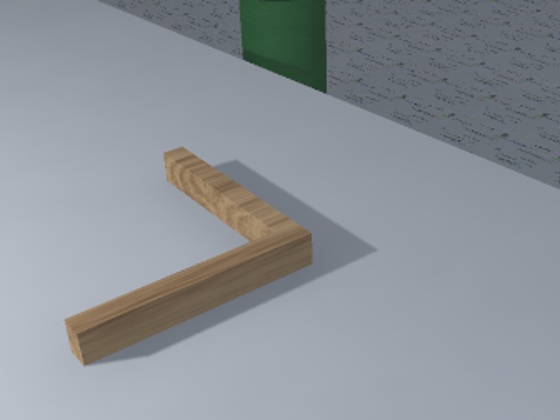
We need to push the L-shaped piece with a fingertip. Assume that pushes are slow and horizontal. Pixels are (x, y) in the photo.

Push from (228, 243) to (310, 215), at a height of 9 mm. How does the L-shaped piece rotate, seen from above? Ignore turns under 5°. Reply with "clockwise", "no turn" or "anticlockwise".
no turn
